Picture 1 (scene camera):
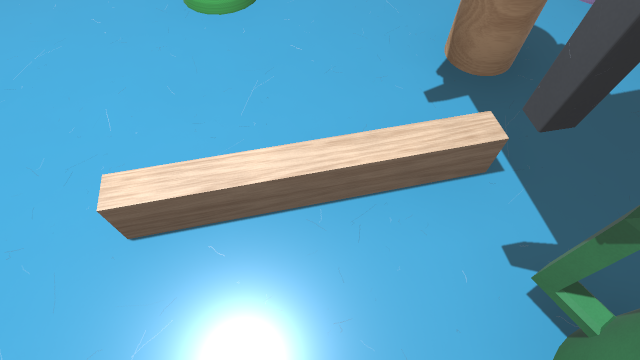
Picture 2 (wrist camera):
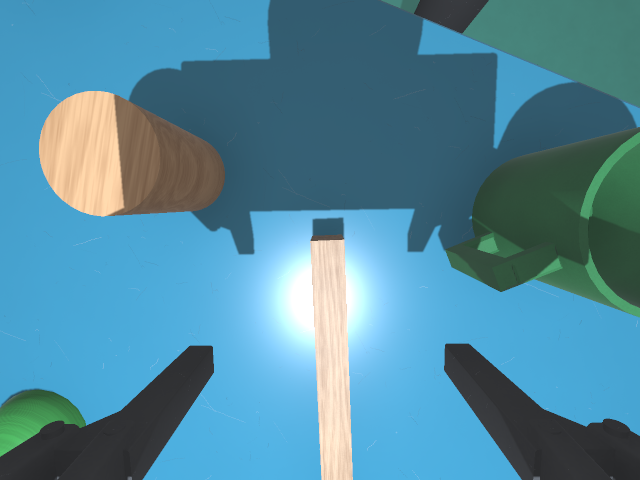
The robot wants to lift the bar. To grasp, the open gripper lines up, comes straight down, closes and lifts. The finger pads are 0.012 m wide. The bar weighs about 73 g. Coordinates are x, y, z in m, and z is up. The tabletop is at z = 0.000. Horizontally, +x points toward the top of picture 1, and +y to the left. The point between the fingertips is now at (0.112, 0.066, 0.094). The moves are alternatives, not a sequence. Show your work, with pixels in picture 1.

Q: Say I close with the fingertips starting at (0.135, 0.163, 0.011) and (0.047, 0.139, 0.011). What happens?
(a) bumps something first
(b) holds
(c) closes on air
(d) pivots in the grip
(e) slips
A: Open fingertips: (252, 125) and (282, 269)
Their height above the table: 0.011 m
Way in: clear.
The fingers overlap it by 0.019 m from their tips.
Width at the pads: 0.019 m
Once gripped, the pads press on it head-on.
Weight: about 73 g
Center of mass: (313, 173), 0.026 m horizontally from the middle of where it's gripped
The pads can hold that.
Answer: b

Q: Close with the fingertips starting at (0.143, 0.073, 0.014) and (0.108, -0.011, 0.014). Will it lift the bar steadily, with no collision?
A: Open fingertips: (401, 112) and (562, 159)
Their height above the table: 0.014 m
Way in: clear.
The fingers overlap it by 0.016 m from their tips.
They meet a corner or a slope.
That's too steep for friction to hold.
Answer: No.

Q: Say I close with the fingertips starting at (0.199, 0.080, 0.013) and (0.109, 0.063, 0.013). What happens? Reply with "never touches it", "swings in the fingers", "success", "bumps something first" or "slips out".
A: Open fingertips: (381, 55) and (427, 158)
Their height above the table: 0.013 m
Way in: a finger hits the bar at (446, 137).
Answer: bumps something first
